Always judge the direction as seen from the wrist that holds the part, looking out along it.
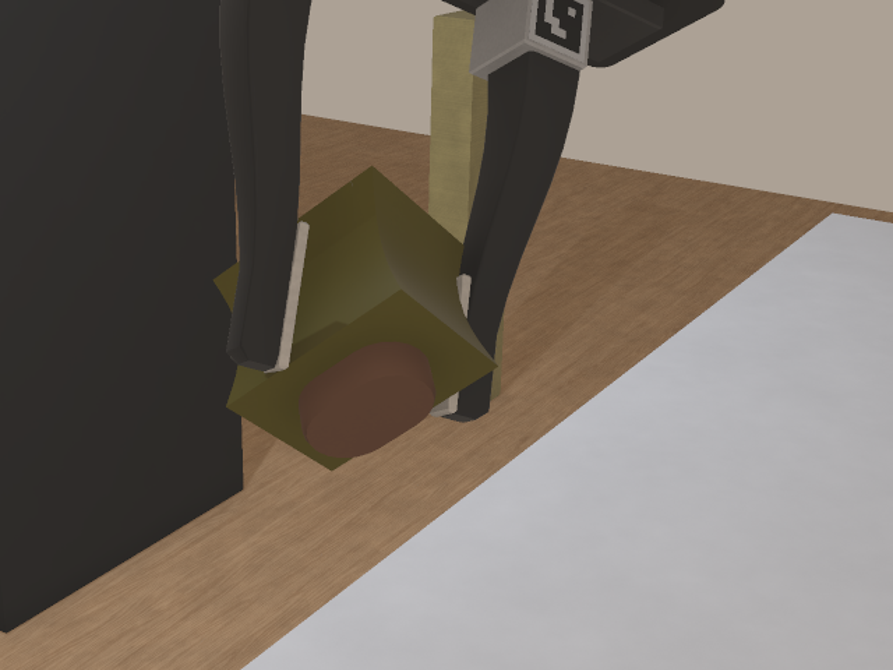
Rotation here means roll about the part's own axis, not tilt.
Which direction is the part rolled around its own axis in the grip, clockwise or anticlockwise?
Anticlockwise
